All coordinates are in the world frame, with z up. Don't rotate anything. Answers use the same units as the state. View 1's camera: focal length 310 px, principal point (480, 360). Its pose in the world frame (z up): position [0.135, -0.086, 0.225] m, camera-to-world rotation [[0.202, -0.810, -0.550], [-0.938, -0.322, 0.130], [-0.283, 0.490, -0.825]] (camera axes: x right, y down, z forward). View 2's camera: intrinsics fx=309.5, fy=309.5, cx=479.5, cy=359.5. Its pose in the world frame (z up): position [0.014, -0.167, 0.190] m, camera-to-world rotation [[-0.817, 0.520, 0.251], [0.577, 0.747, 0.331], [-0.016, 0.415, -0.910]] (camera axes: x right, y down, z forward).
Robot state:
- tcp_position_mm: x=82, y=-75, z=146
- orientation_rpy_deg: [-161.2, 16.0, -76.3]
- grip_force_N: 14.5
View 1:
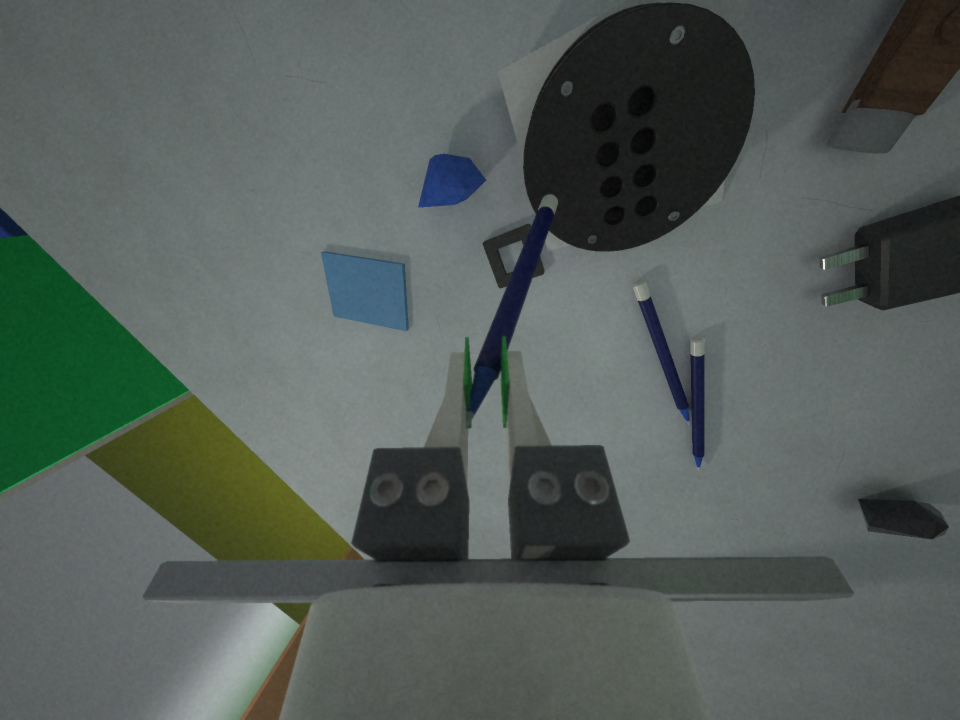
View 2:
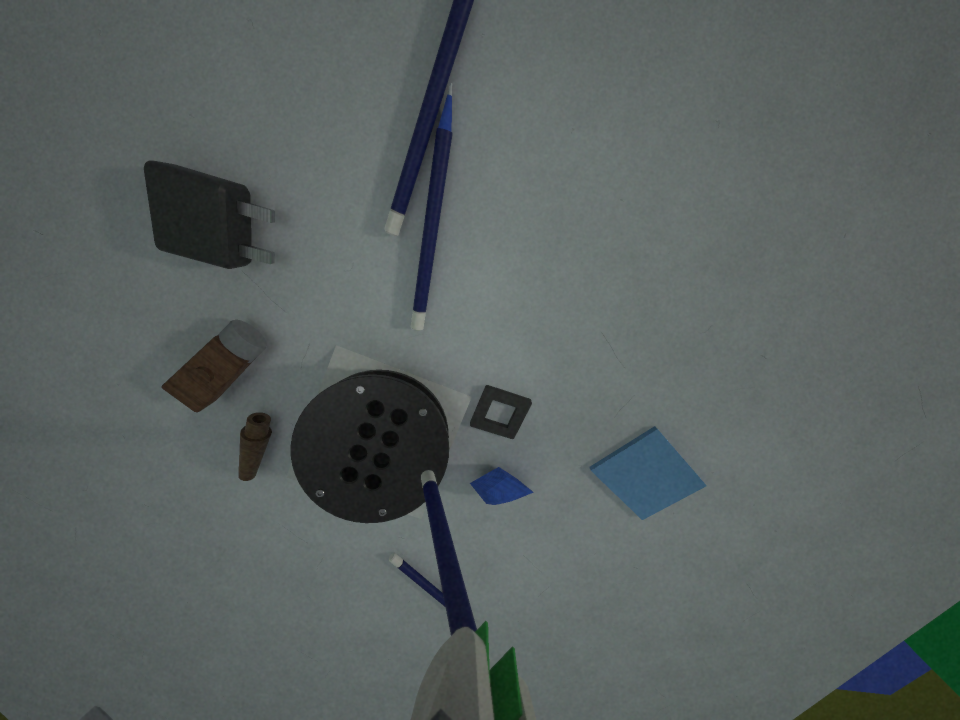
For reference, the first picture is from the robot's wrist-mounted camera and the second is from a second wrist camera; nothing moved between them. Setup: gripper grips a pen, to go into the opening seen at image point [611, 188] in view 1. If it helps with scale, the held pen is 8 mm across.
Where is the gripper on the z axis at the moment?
146 mm
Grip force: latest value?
14.5 N
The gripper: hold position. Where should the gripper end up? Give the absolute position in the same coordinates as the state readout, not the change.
x=82, y=-75, z=146
